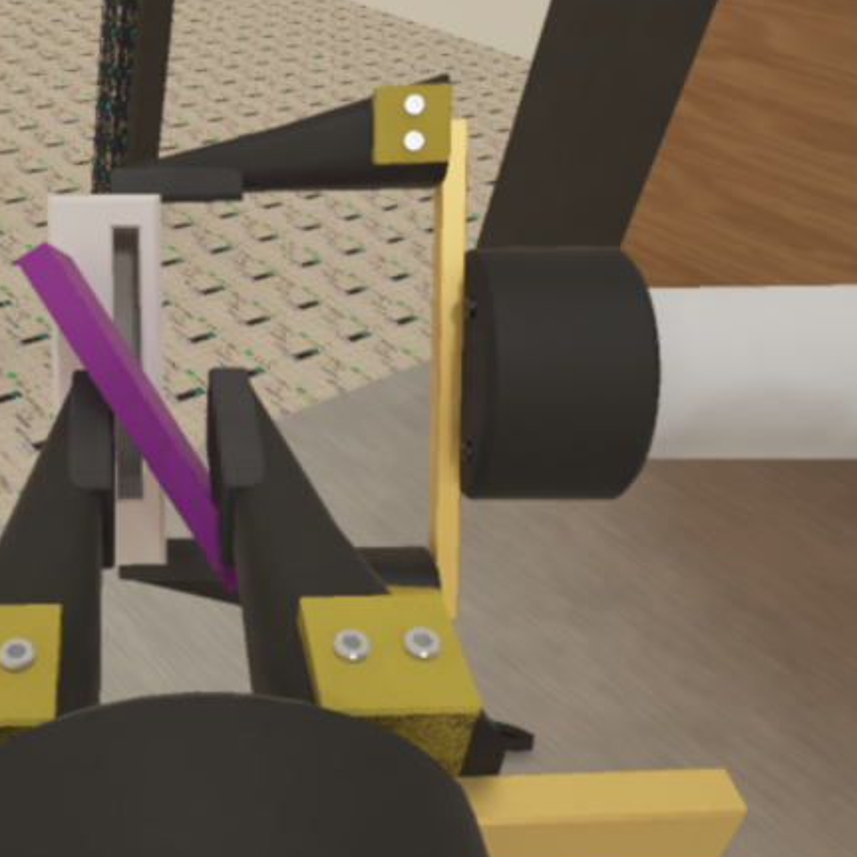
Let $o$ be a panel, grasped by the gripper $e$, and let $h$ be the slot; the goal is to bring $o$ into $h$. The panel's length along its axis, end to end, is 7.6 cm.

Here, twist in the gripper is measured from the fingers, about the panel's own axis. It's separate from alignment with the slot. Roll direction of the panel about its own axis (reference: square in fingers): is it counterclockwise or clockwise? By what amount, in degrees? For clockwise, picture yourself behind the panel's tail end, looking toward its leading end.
31° counterclockwise
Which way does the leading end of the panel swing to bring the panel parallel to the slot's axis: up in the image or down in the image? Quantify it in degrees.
0°
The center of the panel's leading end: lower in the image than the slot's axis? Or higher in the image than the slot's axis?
lower
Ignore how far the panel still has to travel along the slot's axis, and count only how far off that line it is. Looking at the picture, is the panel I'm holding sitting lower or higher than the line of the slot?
lower
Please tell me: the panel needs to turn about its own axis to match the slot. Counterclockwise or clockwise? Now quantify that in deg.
31° clockwise
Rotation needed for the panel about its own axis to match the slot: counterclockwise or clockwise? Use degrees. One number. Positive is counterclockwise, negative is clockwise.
-31
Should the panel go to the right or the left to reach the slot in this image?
The left
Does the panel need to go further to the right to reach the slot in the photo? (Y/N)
N
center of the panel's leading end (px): (135, 378)
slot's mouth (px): (128, 365)
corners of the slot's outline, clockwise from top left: (111, 227), (139, 227), (144, 499), (117, 500)
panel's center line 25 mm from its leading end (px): (136, 389)
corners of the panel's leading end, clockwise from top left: (51, 269), (71, 257), (216, 484), (196, 496)
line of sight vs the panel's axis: 5°
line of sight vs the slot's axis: 4°
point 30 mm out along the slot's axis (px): (130, 377)
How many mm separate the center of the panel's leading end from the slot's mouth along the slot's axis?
Can't tell exactly when looking along the axis: roughly 0 to 22 mm. A side view would help.
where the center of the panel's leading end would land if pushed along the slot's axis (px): (135, 378)
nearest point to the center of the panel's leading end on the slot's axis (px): (128, 366)
